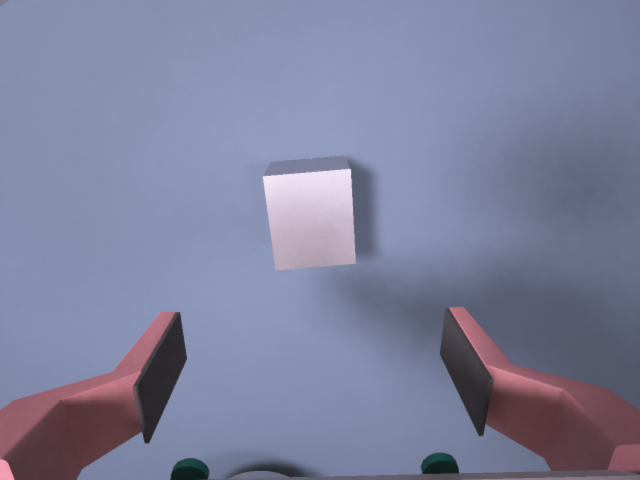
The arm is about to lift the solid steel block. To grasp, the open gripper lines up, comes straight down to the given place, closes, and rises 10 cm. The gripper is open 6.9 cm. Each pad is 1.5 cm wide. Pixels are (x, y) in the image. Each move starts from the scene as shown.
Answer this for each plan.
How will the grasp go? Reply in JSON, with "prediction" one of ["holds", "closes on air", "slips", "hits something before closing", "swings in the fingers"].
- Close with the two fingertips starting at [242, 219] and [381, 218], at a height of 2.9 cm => {"prediction": "holds"}
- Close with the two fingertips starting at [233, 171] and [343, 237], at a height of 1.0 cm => {"prediction": "hits something before closing"}
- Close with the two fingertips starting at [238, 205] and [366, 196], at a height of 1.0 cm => {"prediction": "holds"}
